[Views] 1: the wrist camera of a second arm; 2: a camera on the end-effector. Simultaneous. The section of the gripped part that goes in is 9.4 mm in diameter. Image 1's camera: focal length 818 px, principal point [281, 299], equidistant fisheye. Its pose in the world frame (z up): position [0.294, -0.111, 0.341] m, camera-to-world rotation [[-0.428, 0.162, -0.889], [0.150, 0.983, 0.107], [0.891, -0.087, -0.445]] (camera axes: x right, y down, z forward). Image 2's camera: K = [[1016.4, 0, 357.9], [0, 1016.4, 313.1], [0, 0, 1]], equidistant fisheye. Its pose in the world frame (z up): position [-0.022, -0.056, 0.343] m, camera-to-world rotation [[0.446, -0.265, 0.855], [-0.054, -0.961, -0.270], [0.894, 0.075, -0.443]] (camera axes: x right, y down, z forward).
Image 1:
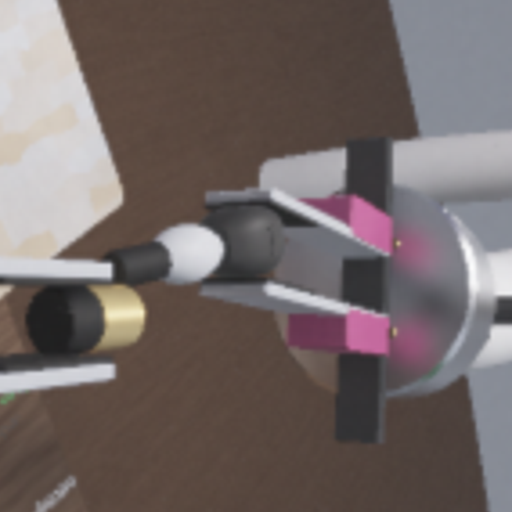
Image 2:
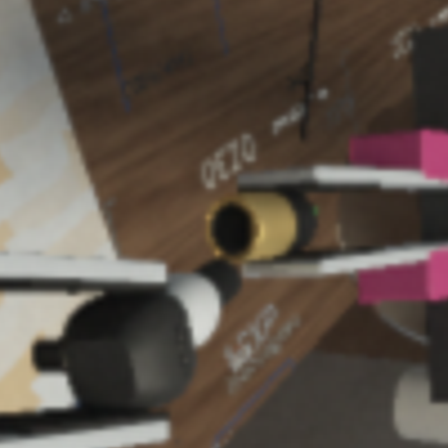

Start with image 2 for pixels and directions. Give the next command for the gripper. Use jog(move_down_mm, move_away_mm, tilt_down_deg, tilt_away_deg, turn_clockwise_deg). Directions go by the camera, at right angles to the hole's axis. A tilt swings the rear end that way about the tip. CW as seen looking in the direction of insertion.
jog(-9.9, -3.7, -11, 12, 0)
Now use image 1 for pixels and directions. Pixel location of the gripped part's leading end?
[113, 270]
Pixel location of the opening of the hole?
[120, 315]
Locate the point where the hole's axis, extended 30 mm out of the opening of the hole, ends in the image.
[191, 309]
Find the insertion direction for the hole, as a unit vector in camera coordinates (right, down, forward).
[-0.44, 0.03, -0.90]
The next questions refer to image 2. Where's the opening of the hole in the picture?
[231, 228]
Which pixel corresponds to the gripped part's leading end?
[220, 279]
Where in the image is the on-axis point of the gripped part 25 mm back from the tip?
[174, 315]
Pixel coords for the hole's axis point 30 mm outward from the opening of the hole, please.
[140, 240]
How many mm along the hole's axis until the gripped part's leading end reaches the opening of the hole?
1.4 mm
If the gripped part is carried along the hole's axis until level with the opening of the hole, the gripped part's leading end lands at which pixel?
[224, 278]
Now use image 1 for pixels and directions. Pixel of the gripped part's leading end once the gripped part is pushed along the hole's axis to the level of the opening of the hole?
[109, 270]
